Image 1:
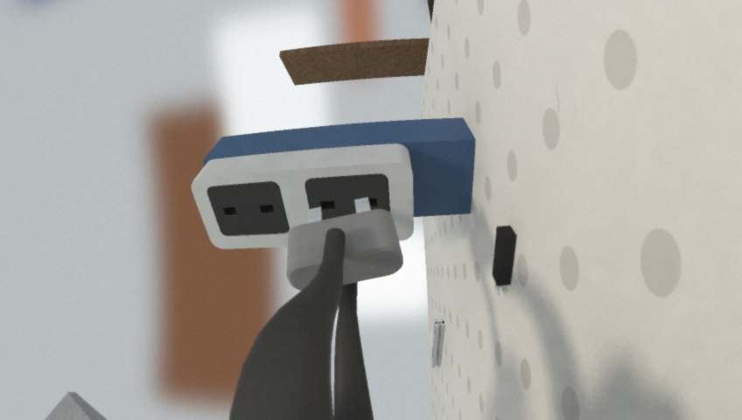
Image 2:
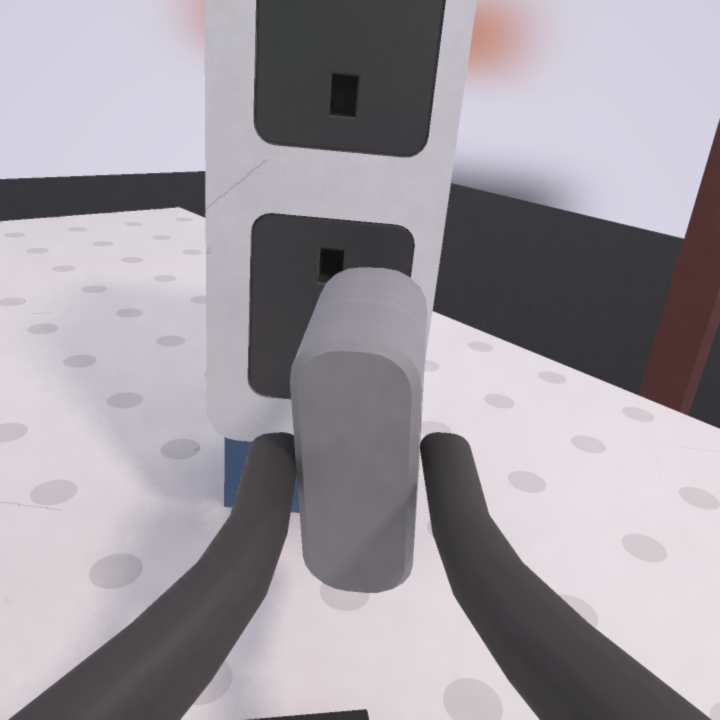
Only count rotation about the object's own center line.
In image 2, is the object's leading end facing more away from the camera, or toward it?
away
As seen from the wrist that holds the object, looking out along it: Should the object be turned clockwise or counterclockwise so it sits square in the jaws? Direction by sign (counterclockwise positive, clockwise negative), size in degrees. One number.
0
